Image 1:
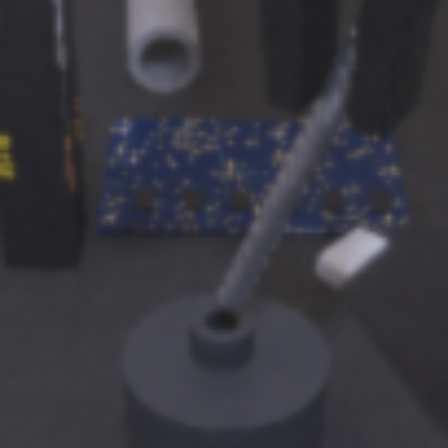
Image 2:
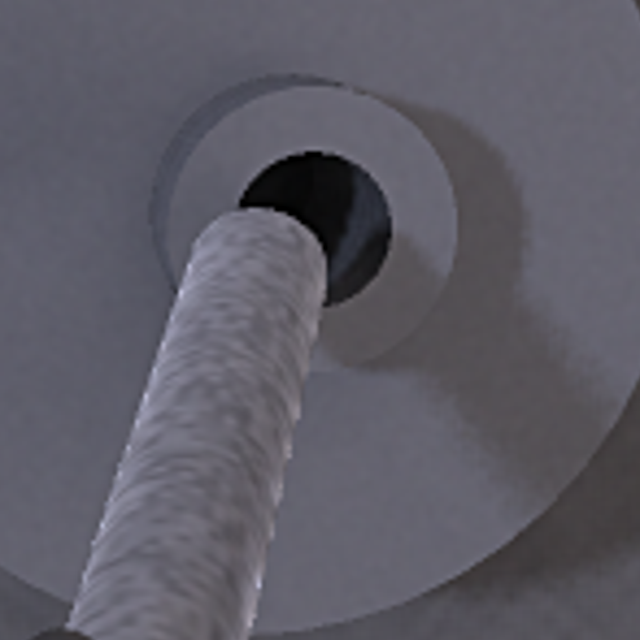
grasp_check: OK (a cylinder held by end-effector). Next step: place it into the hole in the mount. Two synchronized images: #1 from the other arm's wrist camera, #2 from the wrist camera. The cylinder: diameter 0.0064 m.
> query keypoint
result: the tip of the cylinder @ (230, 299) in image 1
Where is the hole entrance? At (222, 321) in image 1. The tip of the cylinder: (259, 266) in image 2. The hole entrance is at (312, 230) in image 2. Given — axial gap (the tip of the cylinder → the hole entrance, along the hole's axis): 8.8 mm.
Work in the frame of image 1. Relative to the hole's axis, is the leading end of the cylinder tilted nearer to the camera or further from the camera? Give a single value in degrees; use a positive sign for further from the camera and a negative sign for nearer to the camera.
8
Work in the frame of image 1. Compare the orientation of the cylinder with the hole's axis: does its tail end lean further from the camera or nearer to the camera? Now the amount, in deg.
8 degrees nearer
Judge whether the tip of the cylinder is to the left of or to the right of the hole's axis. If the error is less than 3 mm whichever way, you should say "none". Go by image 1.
none
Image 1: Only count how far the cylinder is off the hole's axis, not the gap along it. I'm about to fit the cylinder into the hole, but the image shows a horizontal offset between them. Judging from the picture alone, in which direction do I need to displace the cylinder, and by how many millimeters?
Left, 1.7 mm.
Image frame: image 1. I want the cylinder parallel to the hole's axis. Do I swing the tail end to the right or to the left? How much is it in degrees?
20 degrees left
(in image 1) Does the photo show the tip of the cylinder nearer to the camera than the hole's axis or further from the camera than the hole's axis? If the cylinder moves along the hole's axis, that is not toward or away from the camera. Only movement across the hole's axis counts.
Nearer
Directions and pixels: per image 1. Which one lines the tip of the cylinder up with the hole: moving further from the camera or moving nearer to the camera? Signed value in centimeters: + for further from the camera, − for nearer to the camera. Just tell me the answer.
0.34
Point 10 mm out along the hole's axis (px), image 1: (222, 285)
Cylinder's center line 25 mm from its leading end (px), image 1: (273, 219)
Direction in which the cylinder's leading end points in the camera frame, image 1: [-0.32, 0.68, 0.66]
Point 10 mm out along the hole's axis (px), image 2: (345, 256)
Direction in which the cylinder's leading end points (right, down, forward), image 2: [0.21, -0.42, 0.88]
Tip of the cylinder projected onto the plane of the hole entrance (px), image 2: (236, 243)
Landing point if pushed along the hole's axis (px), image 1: (230, 331)
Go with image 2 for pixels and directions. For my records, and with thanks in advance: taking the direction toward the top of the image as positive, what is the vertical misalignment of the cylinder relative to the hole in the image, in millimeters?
-0.6 mm
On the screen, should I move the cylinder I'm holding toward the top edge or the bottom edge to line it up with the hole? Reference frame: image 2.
top
